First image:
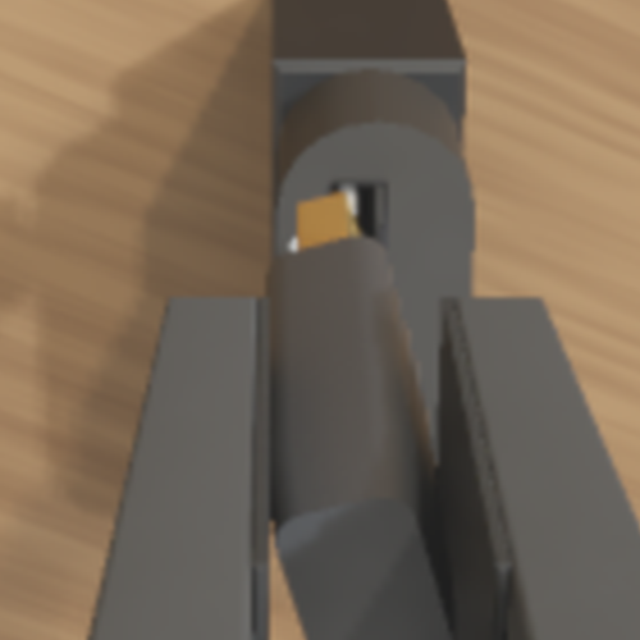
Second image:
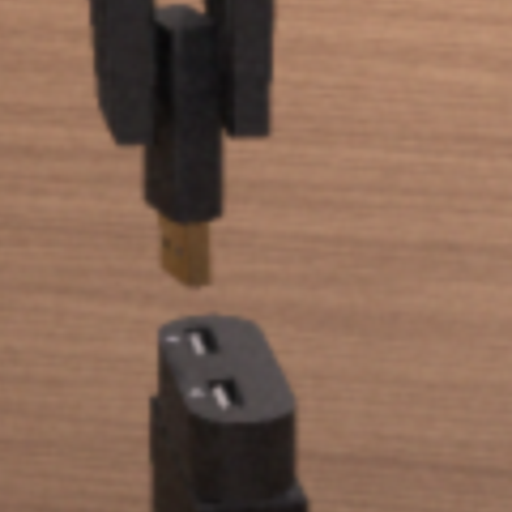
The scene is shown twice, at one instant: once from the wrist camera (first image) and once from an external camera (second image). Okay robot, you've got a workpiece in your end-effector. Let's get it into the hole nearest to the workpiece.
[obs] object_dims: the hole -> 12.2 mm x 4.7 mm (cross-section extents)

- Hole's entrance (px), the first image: (357, 244)
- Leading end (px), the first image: (338, 257)
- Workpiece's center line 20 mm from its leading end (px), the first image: (348, 378)
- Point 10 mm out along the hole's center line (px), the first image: (362, 295)
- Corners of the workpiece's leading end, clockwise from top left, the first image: (295, 203), (345, 190), (380, 310), (331, 322)
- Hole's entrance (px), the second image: (202, 340)
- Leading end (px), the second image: (185, 277)
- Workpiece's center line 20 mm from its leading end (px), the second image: (182, 164)
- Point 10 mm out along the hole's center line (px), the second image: (201, 285)
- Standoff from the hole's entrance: 10 mm
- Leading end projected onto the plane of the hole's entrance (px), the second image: (186, 333)
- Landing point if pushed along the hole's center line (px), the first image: (334, 206)

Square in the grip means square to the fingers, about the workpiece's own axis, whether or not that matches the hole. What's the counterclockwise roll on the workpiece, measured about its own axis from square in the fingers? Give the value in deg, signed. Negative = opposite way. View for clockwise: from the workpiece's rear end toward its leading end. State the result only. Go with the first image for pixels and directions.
16

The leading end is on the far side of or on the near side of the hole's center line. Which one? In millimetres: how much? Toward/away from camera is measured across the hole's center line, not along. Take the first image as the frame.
4 mm to the near side

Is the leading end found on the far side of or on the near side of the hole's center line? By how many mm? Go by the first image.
4 mm to the near side

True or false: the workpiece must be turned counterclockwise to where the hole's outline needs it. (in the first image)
False

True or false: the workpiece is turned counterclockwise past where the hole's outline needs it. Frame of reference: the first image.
True

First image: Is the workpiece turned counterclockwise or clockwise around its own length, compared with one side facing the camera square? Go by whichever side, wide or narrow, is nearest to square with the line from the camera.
Counterclockwise

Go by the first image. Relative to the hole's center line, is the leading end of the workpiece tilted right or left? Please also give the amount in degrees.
0°

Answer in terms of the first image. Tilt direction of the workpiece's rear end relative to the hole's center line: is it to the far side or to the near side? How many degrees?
0°
